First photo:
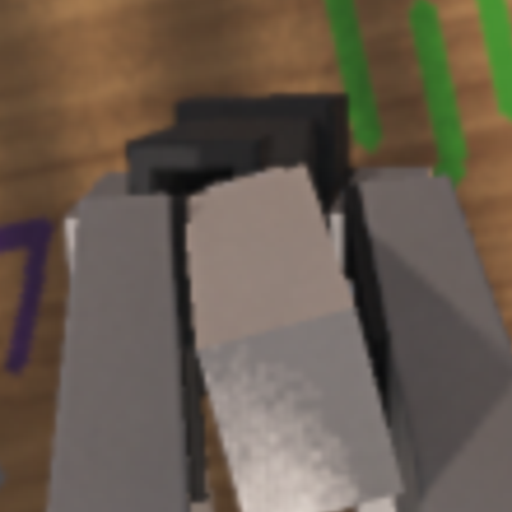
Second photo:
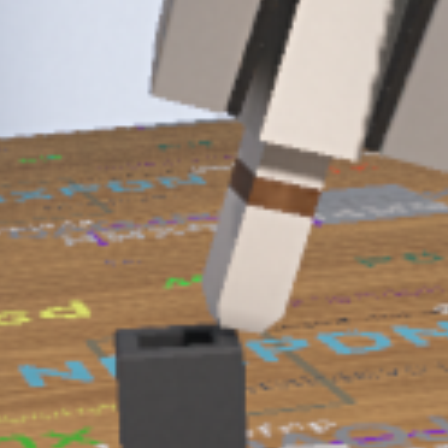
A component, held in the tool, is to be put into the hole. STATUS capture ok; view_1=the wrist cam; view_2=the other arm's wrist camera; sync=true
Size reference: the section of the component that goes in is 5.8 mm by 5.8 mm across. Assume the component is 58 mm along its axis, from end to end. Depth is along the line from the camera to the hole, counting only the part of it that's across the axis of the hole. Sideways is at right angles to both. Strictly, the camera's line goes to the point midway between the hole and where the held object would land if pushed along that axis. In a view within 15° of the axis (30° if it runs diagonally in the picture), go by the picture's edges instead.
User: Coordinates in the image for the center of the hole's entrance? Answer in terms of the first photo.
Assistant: [193, 210]

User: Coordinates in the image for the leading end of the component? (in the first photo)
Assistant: [253, 208]

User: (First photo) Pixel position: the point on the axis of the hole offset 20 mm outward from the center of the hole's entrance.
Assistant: [110, 247]

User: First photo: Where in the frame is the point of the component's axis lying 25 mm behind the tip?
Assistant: [270, 283]

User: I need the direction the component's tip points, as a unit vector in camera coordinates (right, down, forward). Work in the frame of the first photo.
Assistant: [0.00, -0.28, 0.96]

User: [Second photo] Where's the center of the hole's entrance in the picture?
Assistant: [176, 337]

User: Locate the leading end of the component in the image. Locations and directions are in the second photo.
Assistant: [234, 322]

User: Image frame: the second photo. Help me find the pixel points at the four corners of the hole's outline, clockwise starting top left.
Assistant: [139, 332], [210, 327], [215, 343], [141, 348]

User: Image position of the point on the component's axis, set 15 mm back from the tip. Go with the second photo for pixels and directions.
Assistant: [285, 151]

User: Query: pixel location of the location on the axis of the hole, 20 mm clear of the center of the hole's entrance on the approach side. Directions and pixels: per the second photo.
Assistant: [165, 98]

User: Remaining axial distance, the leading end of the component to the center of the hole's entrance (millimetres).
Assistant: 0.9 mm

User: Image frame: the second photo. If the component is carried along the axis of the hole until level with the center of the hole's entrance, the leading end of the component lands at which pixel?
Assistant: [235, 333]

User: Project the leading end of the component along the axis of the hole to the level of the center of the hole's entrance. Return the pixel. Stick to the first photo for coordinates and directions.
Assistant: [256, 206]

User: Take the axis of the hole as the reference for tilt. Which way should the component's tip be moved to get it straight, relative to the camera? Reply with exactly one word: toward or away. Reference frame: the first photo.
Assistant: toward

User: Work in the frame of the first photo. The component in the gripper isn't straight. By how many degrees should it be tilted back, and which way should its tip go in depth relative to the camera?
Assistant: 15°, tip toward the camera

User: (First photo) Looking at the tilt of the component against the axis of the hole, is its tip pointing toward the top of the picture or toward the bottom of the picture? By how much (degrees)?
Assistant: up, 11°

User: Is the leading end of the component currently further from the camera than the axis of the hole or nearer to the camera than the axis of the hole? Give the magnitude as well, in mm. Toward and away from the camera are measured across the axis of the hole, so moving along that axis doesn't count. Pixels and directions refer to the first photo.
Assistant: nearer, 4.7 mm

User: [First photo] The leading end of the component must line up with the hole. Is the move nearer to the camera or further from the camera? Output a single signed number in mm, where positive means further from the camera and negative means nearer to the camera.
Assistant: 4.7

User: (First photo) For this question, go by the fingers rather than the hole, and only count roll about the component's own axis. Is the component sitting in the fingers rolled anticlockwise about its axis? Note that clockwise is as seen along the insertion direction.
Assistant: yes

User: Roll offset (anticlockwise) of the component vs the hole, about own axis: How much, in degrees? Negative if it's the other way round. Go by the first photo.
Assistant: 12

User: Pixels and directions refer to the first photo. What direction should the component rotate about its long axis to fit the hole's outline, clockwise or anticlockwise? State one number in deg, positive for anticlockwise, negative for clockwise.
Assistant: -12

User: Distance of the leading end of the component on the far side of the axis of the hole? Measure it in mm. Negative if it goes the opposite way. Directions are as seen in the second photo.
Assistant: 0.5

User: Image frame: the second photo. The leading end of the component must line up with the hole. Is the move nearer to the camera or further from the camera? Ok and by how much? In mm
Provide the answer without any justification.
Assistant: nearer, 0.5 mm

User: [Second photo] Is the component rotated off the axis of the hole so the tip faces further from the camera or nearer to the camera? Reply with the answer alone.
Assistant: further
